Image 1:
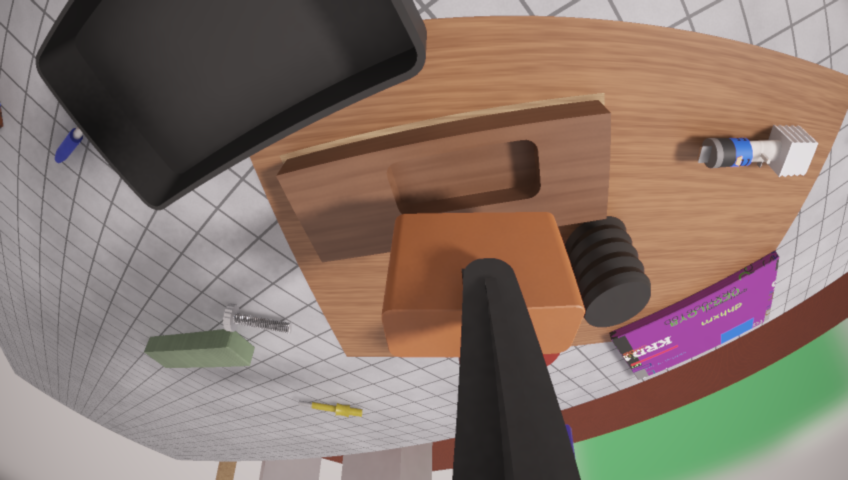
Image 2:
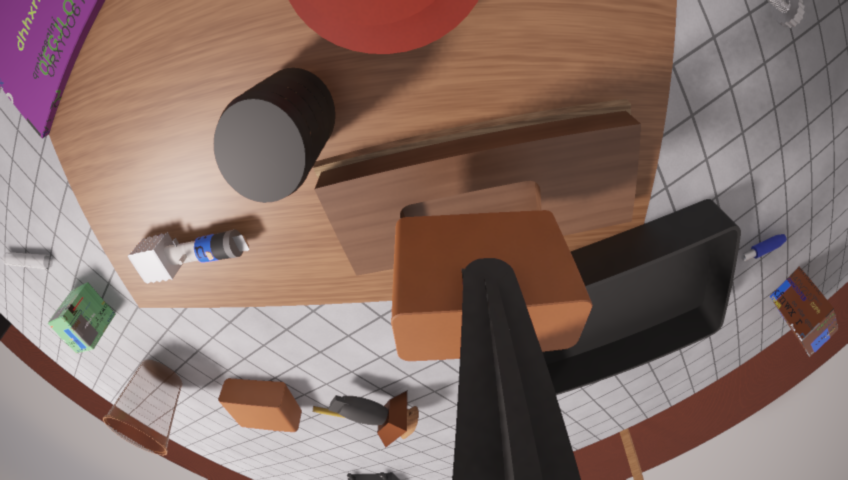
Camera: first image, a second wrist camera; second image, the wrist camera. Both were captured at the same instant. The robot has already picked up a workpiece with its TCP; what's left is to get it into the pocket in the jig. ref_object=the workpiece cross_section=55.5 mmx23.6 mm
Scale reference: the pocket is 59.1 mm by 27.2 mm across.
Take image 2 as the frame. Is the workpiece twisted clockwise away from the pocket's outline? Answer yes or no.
Yes
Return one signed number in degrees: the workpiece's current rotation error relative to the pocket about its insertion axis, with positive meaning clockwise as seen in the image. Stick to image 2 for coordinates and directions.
10
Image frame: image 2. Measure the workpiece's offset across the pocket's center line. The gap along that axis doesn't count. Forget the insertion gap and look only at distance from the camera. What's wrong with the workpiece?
Too close to the camera.
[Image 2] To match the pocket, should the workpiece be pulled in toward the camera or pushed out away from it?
Pushed out
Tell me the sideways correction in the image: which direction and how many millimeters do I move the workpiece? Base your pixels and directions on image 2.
Right, 0.6 mm
